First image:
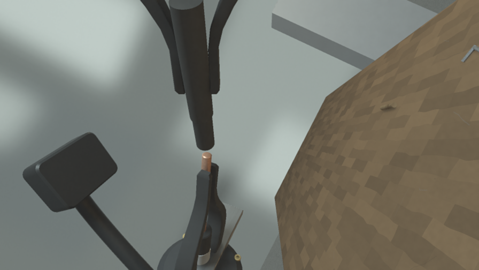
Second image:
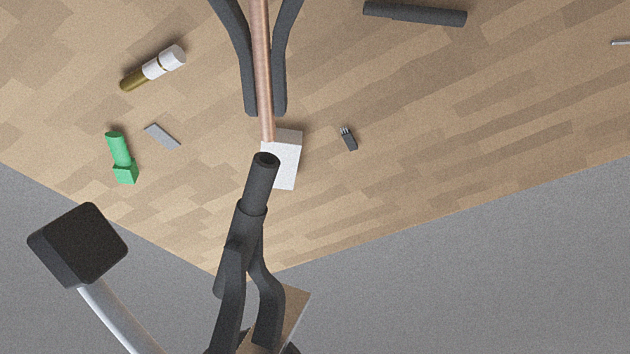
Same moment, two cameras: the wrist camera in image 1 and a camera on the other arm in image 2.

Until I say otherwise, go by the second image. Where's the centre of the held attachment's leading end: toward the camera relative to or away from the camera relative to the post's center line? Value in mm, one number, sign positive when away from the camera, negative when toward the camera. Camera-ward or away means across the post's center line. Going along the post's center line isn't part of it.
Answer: -0.8
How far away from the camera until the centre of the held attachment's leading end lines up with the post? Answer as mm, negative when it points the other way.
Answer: 0.8
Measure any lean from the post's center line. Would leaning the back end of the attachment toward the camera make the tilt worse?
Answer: No
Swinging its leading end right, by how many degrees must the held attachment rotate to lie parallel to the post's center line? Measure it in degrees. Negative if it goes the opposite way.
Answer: -18
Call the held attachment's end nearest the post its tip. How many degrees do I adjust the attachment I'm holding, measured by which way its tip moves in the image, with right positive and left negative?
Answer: -18°
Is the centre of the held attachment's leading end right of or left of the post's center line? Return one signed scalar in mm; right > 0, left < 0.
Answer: -0.8
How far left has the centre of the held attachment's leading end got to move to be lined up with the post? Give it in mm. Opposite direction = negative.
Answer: -0.8
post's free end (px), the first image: (206, 154)
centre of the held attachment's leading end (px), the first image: (205, 143)
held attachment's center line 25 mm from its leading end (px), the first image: (200, 108)
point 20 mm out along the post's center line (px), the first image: (209, 121)
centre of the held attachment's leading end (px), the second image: (267, 159)
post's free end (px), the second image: (268, 139)
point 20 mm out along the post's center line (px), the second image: (272, 188)
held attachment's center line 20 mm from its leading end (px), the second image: (253, 203)
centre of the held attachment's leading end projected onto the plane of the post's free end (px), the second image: (265, 140)
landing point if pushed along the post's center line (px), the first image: (204, 154)
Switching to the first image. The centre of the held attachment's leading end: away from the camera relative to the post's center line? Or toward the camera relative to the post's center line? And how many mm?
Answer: toward, 0.3 mm
